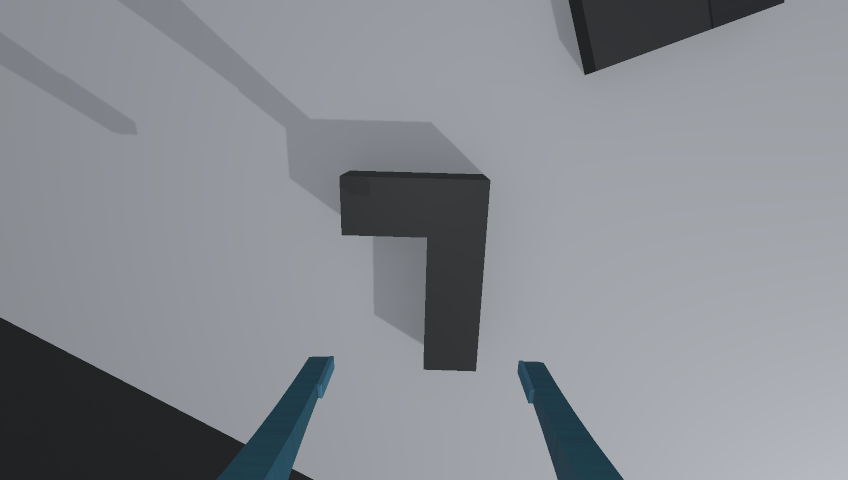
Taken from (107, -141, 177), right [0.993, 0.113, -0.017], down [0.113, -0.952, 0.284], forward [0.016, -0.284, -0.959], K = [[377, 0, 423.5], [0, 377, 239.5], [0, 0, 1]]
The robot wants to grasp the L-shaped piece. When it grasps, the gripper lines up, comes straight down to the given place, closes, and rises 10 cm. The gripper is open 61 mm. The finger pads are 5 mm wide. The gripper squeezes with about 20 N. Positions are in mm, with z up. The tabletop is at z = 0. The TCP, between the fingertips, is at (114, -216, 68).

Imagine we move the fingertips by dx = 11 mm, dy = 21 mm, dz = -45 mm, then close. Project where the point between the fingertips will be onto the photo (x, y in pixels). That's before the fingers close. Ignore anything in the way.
(457, 262)

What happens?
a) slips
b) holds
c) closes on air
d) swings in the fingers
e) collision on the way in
c

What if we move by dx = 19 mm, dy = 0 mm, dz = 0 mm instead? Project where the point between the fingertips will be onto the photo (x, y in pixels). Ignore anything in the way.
(481, 370)

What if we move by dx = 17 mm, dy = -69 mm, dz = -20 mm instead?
(446, 476)
